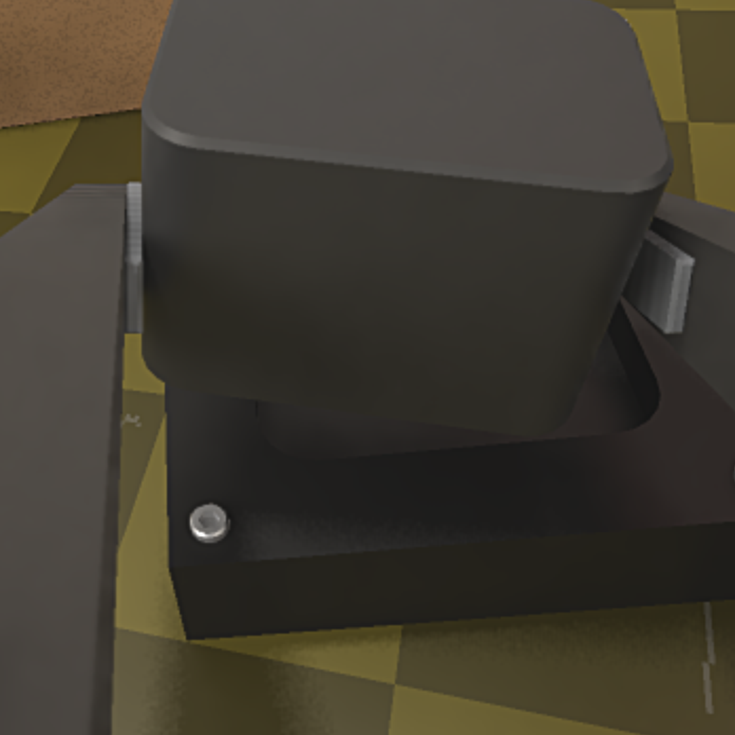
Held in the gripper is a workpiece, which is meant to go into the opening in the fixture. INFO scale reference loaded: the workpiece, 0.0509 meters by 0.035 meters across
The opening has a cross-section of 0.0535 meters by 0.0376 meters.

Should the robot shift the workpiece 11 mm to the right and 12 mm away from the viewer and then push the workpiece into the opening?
No. Swing the workpiece's top 8.6 degrees to the left, pivoting on its bottom. Roll it 9.9 degrees anticlockwise, as seen from its top. Then make that move, and guide it straight in.
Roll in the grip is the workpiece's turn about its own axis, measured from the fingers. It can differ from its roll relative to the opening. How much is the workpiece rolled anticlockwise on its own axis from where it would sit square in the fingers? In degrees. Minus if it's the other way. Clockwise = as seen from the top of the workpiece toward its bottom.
-9.9
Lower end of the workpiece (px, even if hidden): (353, 309)
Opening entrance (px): (437, 340)
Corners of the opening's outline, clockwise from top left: (242, 270), (589, 232), (678, 427), (261, 465)
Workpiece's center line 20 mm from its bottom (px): (376, 188)
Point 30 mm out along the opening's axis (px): (444, 179)
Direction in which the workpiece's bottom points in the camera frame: [0.00, 0.74, 0.67]
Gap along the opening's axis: 18 mm
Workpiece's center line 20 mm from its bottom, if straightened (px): (349, 189)
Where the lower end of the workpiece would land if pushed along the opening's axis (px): (356, 401)
